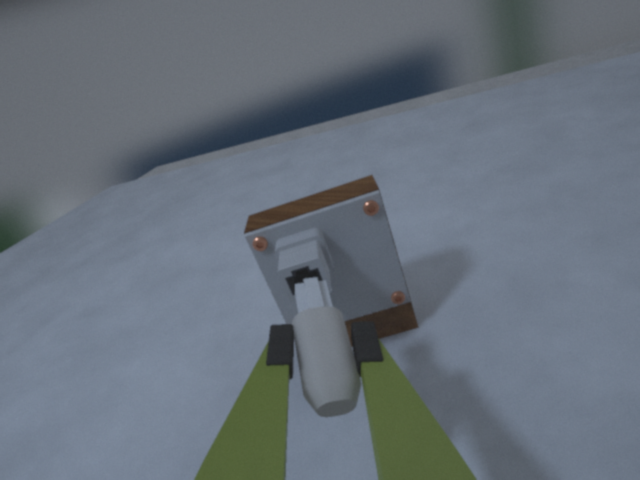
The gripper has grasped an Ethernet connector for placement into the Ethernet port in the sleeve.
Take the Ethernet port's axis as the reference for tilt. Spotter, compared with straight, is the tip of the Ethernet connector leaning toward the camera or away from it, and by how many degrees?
Toward the camera, 15°
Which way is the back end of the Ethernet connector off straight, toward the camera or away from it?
Away from the camera, by 15°.
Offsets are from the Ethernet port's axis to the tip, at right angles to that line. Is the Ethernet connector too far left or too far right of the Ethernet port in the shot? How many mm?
Right, 2.0 mm
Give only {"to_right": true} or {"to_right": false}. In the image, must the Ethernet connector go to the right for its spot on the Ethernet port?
{"to_right": false}
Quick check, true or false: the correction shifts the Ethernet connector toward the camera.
False
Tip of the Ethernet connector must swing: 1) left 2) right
2
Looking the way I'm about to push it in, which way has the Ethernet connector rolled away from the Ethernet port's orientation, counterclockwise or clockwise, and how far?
Clockwise, 18°.
